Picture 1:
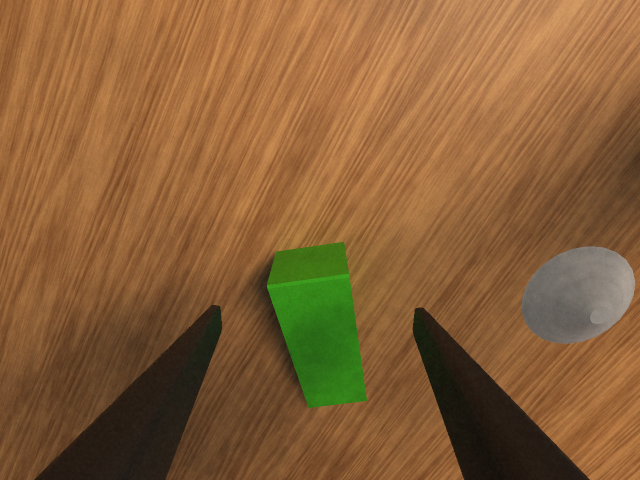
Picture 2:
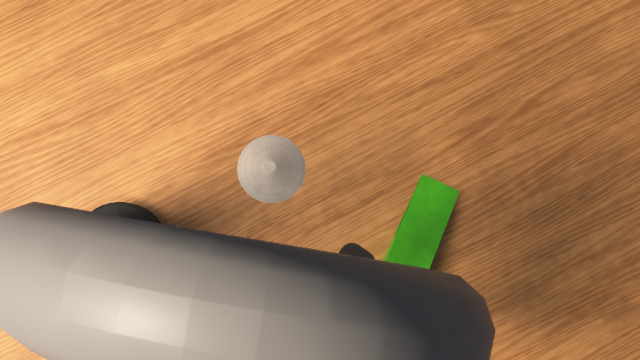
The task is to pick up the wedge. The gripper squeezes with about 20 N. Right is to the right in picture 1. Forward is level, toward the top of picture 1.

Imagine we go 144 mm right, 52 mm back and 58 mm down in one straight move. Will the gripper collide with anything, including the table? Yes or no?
No
